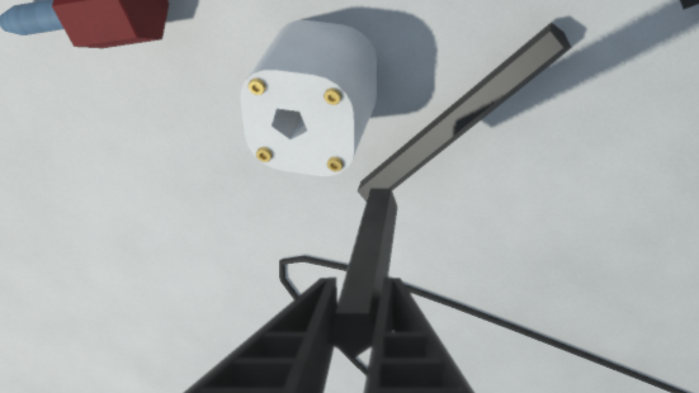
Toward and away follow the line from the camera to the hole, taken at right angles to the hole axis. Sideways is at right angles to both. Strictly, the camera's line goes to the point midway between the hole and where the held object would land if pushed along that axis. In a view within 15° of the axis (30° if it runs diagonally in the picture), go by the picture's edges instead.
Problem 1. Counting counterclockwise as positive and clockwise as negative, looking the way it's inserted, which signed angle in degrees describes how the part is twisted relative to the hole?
5°
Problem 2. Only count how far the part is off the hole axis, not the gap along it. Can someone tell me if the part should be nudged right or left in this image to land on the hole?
It should be nudged left.
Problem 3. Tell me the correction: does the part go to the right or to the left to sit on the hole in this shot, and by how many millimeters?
To the left, 32.0 millimeters
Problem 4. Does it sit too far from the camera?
Yes.
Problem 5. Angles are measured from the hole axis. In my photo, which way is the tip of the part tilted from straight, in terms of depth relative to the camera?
Away from the camera
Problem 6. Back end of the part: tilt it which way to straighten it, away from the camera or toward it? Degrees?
Away from the camera, 25°
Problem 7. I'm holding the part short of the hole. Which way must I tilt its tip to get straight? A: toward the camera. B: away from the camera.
A
